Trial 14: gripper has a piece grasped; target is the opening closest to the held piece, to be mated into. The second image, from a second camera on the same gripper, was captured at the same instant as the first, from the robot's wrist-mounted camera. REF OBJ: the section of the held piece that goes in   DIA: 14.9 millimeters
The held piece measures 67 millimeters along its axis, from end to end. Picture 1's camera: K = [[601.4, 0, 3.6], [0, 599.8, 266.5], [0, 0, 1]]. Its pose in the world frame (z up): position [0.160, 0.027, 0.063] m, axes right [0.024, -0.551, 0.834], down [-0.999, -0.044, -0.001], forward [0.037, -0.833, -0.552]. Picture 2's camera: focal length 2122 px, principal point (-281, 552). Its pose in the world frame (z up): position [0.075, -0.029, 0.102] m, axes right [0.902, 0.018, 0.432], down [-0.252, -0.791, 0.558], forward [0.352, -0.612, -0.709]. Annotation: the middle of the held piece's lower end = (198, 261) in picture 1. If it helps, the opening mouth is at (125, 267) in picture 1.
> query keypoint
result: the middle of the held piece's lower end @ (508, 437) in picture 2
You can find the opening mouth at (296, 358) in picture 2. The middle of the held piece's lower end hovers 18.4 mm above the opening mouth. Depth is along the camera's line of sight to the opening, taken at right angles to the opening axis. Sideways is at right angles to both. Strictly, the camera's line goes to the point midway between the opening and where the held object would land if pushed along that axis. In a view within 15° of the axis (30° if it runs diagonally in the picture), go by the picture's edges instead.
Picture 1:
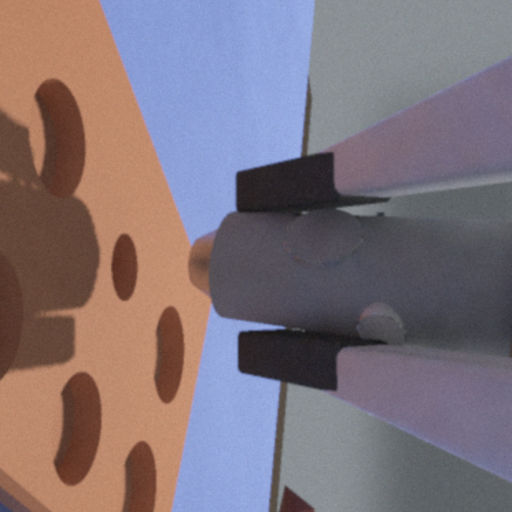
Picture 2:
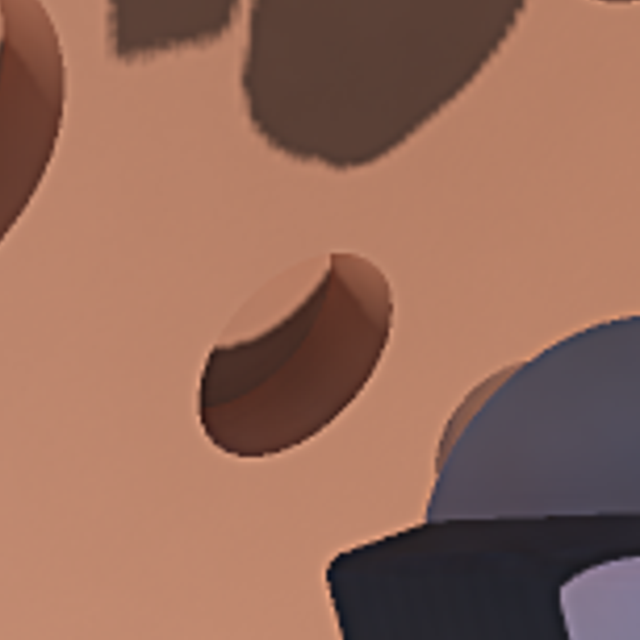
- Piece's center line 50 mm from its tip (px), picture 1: (500, 289)
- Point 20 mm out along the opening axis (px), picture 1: (211, 267)
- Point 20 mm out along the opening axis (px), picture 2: (496, 514)
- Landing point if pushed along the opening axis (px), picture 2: (320, 298)
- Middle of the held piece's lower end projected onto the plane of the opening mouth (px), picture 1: (117, 262)
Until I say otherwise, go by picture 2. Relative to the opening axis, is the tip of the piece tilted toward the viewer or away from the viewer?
Away
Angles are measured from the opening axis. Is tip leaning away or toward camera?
away
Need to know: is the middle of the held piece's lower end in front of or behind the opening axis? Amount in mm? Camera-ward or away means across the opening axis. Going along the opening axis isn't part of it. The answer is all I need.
In front, 2.2 mm
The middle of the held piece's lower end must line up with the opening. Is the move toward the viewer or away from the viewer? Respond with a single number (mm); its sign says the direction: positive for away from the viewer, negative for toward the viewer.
2.2
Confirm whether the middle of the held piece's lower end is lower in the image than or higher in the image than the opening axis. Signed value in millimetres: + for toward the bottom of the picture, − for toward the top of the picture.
-4.1
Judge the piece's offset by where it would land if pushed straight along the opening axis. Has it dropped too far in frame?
No
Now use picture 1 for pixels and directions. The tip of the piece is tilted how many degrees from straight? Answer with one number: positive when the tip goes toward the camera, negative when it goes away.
-7°
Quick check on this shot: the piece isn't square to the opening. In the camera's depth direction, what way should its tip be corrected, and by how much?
Toward the camera, 7°
